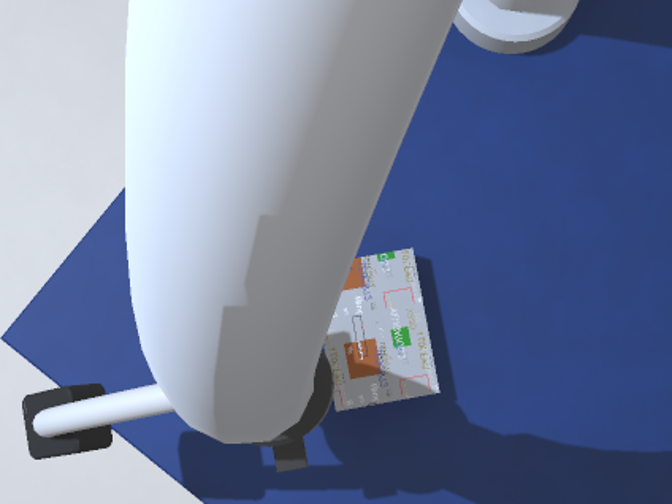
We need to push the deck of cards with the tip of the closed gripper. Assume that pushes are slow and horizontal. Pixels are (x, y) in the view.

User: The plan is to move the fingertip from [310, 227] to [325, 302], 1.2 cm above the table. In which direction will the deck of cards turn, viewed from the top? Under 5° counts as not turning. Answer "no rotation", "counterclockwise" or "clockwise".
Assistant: counterclockwise
